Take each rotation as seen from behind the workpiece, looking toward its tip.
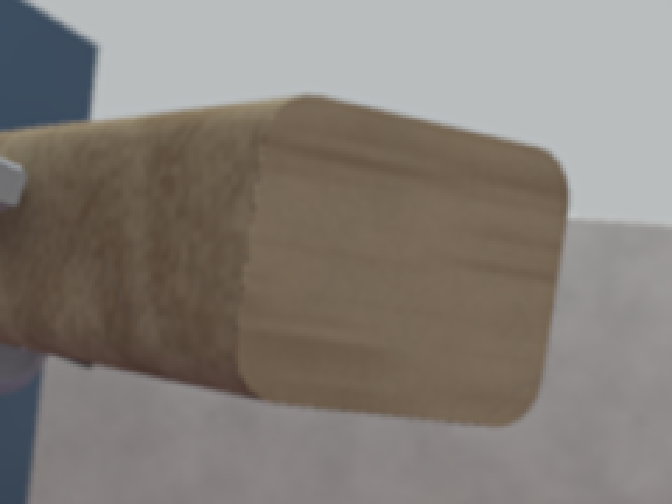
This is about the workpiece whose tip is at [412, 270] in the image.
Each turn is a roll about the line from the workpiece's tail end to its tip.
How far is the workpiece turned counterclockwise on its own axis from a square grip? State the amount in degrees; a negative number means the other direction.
-12

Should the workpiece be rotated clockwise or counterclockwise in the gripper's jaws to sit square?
counterclockwise
